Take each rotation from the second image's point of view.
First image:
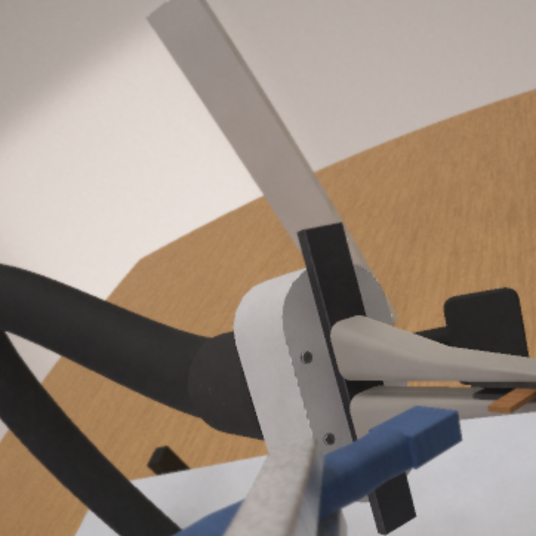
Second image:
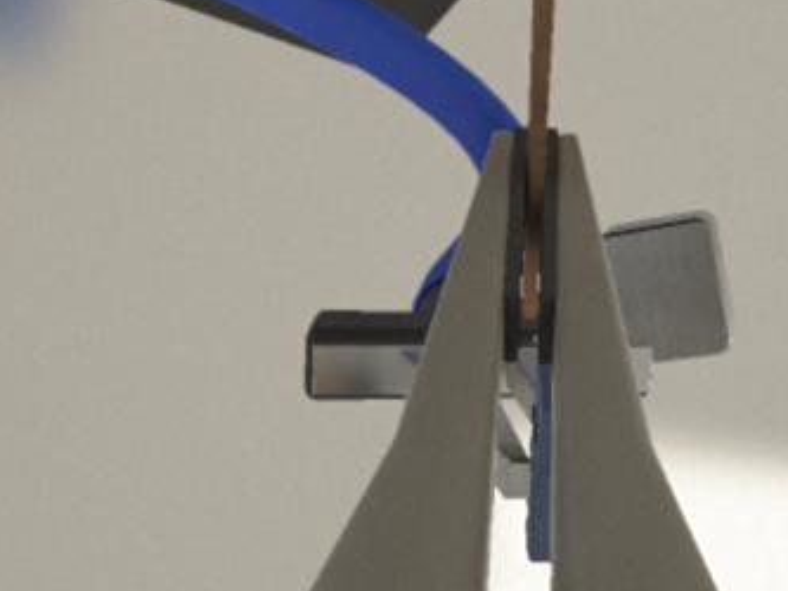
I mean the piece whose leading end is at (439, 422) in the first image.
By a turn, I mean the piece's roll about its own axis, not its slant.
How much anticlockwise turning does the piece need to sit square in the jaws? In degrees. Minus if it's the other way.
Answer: 2
